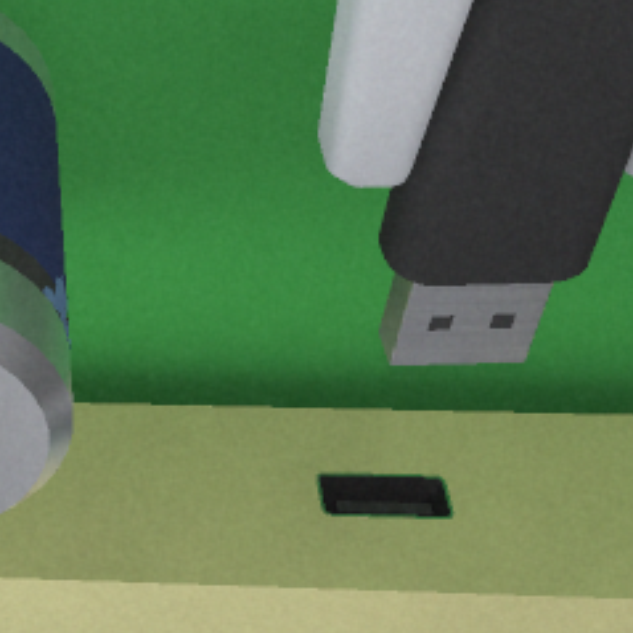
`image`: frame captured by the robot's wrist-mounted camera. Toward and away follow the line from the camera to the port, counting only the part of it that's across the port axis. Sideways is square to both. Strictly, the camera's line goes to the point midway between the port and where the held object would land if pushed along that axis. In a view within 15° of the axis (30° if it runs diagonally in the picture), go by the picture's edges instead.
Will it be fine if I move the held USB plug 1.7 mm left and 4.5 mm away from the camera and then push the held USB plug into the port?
No. Turn the held USB plug 4° clockwise, as seen from its rear end. Then make that move, and guide it straight in.

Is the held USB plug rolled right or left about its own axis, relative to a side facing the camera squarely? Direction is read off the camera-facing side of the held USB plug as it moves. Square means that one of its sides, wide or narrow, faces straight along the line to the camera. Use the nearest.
Right

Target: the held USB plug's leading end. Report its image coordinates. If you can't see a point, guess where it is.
[450, 347]

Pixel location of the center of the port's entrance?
[383, 495]

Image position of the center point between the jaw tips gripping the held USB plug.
[508, 157]

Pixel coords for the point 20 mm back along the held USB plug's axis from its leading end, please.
[502, 183]

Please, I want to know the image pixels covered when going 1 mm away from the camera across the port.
7.3

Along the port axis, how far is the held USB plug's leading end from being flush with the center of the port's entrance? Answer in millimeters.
28.1 mm

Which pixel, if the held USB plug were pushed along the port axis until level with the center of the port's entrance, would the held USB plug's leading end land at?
[391, 533]

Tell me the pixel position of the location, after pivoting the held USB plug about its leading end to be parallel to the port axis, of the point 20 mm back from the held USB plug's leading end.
[502, 183]

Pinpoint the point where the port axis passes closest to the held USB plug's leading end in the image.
[441, 309]

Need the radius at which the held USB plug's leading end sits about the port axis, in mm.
4.8
